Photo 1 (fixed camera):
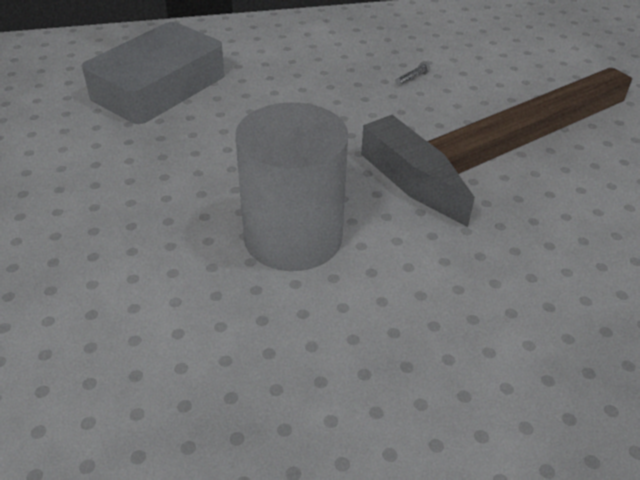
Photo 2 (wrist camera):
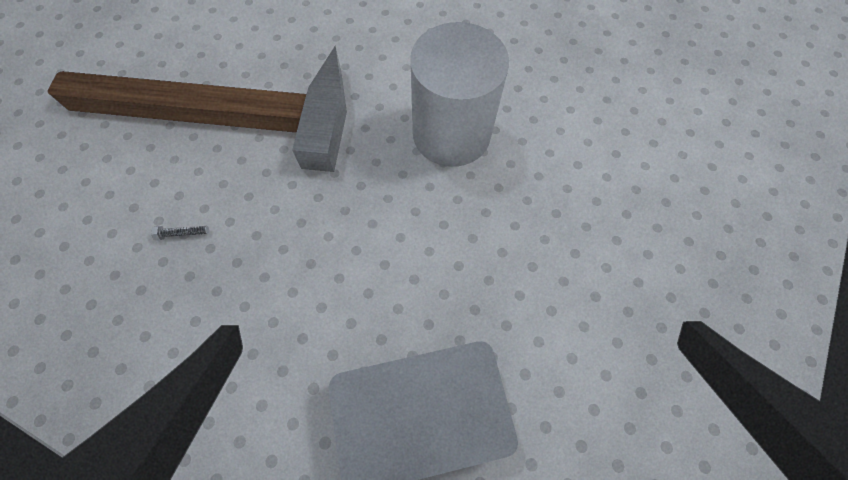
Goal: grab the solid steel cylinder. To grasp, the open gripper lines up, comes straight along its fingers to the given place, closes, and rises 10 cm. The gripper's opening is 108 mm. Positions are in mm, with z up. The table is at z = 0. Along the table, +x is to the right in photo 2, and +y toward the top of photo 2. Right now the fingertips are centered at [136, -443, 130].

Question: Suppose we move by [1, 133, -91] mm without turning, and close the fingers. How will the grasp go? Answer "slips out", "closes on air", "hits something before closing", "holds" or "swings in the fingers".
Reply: slips out
